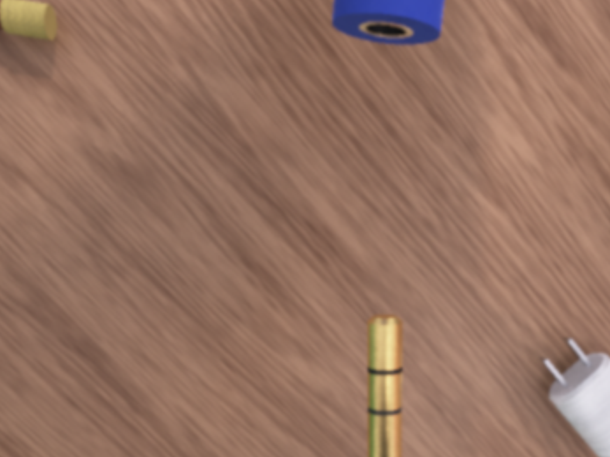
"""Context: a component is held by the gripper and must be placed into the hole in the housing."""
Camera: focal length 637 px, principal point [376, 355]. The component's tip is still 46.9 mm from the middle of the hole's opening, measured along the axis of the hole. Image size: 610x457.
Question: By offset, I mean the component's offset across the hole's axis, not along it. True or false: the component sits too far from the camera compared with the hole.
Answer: False

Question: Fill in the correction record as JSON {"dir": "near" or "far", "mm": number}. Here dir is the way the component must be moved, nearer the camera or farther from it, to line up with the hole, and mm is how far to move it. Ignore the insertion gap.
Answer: {"dir": "far", "mm": 1.7}

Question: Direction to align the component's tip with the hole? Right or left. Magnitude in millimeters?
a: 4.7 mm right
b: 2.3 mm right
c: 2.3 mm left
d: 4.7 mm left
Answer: d

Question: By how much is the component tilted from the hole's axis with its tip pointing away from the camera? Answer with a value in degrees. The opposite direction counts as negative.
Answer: -0.3

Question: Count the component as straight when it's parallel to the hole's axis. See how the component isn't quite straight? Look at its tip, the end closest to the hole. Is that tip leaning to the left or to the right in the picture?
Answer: Left

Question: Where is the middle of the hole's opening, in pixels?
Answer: [386, 29]

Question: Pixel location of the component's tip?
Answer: [384, 316]

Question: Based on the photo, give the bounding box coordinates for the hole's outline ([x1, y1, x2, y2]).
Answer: [365, 23, 406, 35]

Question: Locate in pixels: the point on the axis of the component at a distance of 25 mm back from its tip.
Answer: [384, 448]

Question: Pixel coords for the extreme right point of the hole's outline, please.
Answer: [406, 32]

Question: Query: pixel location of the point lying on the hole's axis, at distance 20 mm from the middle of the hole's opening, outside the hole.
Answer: [373, 157]

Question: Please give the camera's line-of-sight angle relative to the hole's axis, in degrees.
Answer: 76.1°

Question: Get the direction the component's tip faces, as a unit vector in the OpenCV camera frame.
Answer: [0.00, -0.97, -0.23]

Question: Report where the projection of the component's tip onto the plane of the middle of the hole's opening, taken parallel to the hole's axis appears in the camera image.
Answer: [415, 30]

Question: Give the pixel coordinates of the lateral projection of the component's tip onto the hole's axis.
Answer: [358, 312]

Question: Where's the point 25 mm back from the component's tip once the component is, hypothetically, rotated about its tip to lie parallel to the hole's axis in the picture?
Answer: [370, 448]
